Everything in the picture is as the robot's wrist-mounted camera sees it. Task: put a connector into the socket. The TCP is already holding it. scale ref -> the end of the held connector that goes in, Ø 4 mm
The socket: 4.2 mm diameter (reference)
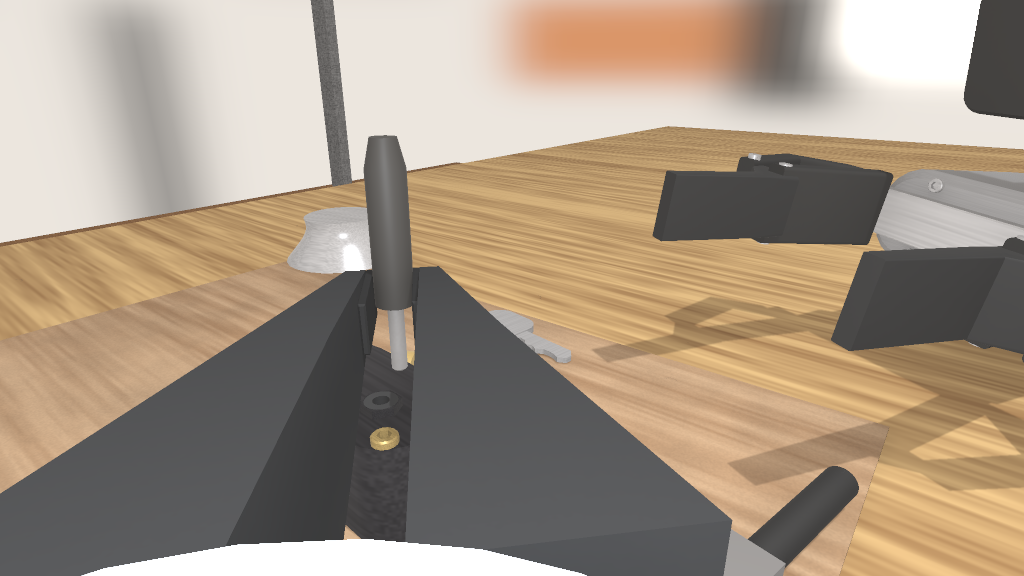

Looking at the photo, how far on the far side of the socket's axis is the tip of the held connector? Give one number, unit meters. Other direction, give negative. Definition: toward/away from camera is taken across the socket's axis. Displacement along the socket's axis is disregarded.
0.0078
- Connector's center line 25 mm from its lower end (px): (393, 276)
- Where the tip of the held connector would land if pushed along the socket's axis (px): (401, 382)
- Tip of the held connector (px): (400, 368)
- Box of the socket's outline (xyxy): [372, 395, 389, 405]
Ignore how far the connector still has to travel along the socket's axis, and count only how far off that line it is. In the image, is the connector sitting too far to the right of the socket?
Yes
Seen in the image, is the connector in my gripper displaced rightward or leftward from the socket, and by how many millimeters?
Rightward, 5.3 mm
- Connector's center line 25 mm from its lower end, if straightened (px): (392, 276)
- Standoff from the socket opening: 0.0040 m
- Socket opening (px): (381, 400)
